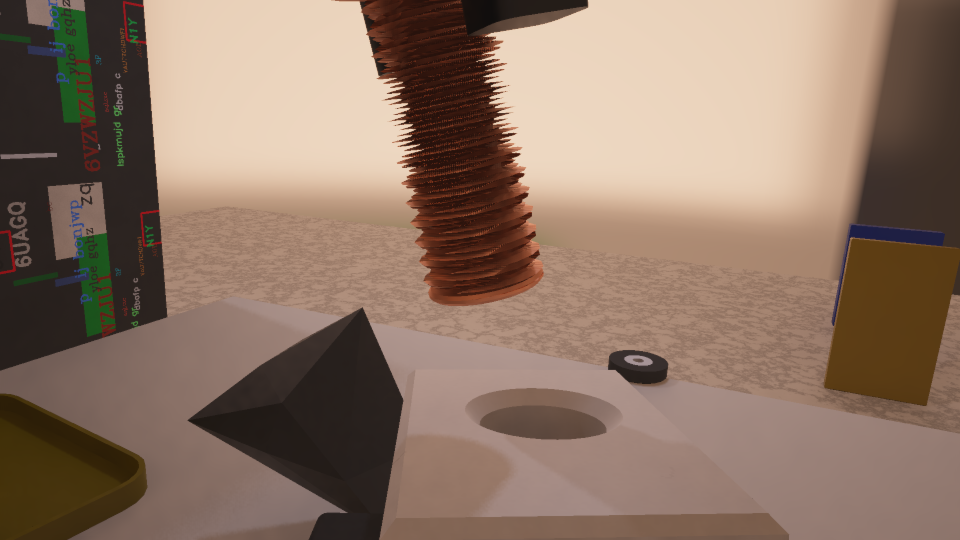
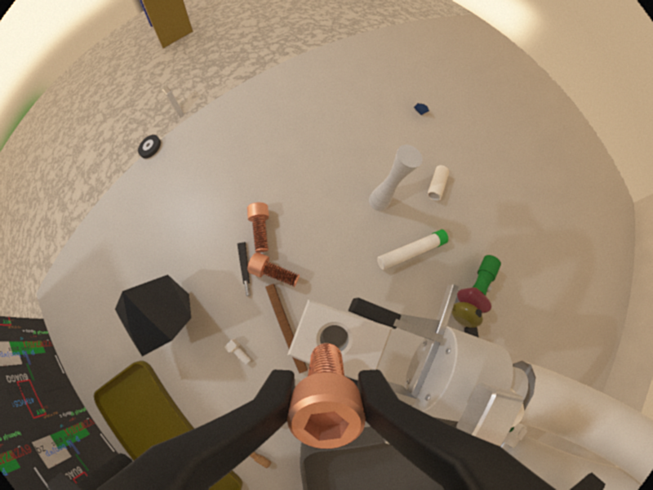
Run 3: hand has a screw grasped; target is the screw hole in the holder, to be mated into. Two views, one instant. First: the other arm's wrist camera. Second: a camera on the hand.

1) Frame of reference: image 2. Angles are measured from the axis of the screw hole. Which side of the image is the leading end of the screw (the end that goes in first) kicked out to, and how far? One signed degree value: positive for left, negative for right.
3°
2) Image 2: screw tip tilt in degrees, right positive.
-3
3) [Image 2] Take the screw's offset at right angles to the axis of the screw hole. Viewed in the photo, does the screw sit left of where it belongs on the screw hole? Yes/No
Yes
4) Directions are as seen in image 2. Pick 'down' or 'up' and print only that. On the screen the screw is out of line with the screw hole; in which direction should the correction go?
up
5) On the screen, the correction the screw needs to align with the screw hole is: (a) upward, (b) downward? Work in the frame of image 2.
(a) upward
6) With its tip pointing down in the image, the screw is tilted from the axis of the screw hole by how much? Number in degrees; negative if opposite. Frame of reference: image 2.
-15
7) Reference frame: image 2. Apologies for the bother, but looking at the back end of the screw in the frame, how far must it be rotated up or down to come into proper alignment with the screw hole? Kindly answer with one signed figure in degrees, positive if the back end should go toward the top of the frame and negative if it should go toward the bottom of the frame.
+15°
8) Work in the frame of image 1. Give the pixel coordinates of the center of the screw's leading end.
[486, 286]
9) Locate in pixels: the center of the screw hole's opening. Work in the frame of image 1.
[543, 410]
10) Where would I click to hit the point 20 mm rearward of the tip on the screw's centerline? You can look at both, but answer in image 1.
[455, 134]
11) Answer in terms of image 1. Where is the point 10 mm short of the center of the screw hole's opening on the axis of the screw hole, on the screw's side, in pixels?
[545, 337]
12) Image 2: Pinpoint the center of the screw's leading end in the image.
[326, 356]
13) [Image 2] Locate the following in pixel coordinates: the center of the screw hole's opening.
[334, 339]
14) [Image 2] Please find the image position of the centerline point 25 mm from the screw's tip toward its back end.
[326, 381]
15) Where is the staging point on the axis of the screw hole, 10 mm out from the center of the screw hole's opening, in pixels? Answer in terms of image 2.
[333, 341]
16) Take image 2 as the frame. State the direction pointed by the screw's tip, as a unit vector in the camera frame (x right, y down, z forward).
[0.00, 0.00, 1.00]
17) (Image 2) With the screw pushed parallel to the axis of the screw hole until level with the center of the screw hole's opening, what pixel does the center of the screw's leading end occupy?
[327, 351]
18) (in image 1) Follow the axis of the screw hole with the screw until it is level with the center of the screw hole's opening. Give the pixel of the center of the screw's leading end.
[484, 408]
